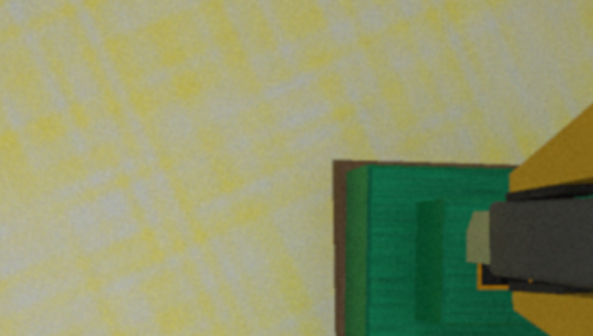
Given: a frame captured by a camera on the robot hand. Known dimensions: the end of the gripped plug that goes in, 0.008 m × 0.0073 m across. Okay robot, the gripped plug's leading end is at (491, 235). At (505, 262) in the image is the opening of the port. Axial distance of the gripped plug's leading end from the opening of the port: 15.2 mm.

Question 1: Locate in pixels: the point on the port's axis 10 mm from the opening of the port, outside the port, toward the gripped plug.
(530, 262)
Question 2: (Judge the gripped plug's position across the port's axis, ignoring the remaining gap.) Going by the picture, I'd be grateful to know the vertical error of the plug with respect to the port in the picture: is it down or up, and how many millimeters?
Up, 4 mm
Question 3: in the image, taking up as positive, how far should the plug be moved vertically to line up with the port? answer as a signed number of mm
-4 mm
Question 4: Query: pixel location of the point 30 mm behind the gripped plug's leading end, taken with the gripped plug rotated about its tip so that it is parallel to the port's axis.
(586, 229)
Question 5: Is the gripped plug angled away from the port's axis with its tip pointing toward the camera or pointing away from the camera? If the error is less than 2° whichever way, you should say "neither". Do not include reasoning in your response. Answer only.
neither
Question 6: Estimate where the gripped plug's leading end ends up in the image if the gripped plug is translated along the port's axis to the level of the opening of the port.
(456, 238)
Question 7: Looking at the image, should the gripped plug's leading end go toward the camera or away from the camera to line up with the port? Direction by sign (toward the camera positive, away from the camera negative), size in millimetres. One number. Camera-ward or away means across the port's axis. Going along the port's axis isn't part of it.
-8
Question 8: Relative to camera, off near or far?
Near
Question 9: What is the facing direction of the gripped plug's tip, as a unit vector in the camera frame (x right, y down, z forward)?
[-0.19, -0.13, 0.97]
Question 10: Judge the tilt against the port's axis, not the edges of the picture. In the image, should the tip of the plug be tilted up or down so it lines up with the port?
down
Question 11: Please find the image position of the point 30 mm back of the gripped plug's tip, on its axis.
(584, 240)
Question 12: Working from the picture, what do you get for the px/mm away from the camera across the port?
5.7
